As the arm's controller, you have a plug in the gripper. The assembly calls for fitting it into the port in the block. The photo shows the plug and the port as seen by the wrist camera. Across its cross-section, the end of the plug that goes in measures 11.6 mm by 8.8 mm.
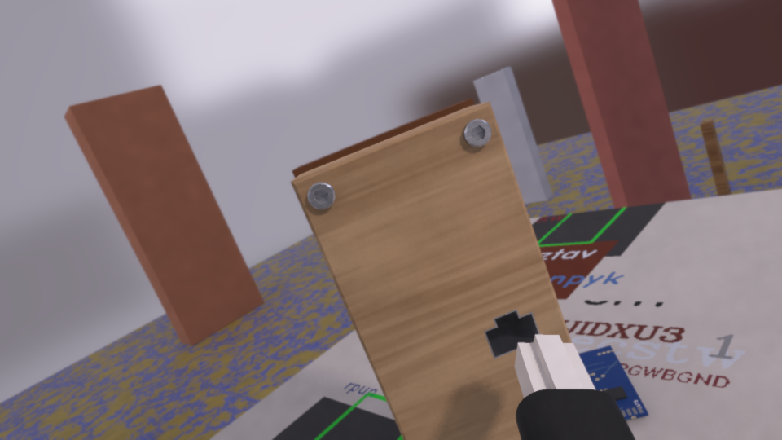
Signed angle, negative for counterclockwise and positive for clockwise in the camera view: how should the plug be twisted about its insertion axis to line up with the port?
-21°

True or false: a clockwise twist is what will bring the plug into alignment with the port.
False

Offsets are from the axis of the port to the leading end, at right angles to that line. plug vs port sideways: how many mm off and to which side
0.6 mm, right

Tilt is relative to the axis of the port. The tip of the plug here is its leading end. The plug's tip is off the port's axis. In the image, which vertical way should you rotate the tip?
Down

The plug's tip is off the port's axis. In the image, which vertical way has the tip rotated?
Up

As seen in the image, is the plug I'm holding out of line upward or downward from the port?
upward

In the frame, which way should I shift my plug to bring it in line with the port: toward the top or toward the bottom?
bottom

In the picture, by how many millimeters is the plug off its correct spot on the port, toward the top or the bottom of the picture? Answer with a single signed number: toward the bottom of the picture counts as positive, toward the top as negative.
-3.4 mm

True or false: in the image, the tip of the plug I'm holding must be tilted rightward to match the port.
False

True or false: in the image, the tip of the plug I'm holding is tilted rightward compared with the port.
True

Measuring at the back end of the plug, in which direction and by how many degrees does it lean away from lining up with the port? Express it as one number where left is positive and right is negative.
+5°
